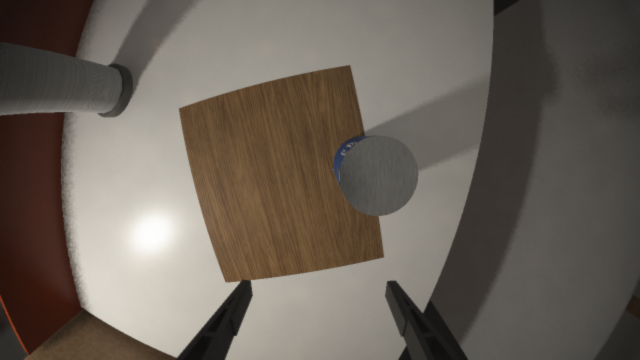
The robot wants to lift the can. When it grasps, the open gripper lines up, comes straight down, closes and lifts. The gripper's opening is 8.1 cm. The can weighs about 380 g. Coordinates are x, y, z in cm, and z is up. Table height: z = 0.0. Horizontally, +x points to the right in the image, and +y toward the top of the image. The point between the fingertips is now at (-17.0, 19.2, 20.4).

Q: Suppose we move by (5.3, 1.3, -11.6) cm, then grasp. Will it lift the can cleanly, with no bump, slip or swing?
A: No

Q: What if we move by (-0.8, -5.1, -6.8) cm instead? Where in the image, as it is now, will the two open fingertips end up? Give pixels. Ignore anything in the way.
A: (266, 293) and (354, 294)

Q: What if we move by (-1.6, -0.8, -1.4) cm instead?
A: (234, 285) and (355, 288)

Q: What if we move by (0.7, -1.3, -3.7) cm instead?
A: (274, 275) and (382, 275)

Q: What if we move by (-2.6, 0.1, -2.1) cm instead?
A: (223, 267) and (340, 272)
